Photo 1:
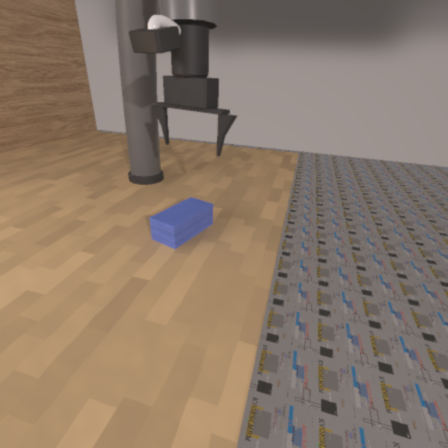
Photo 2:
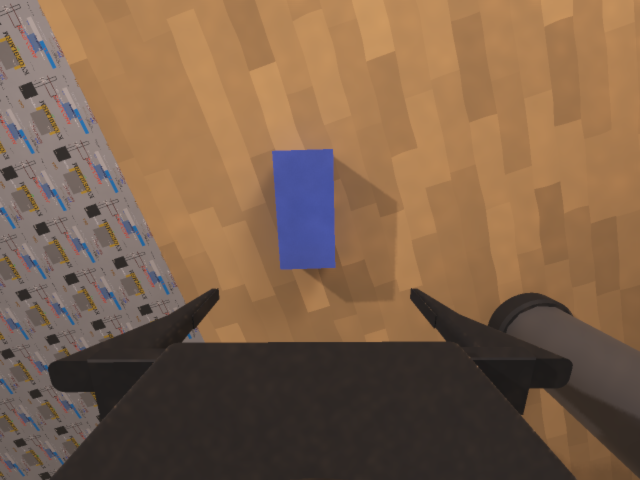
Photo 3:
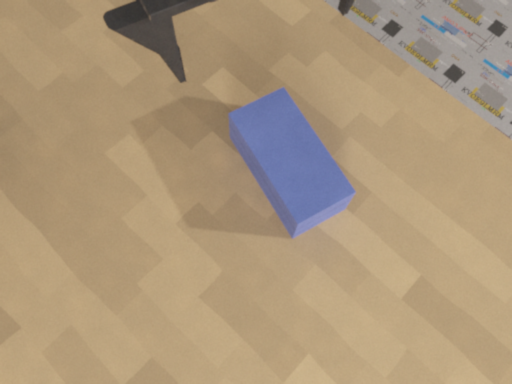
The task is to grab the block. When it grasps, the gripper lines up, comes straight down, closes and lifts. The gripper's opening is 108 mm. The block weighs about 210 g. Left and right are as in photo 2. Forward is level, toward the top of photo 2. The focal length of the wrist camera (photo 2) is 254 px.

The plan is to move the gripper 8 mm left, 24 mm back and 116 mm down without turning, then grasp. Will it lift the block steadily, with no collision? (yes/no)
no
